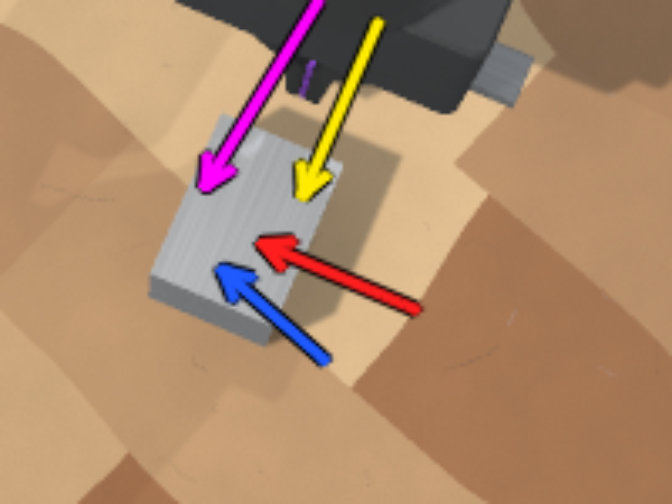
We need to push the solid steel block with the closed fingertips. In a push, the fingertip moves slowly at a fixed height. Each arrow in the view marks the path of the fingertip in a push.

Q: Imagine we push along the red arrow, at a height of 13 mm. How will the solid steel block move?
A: It slides along with almost no turn.
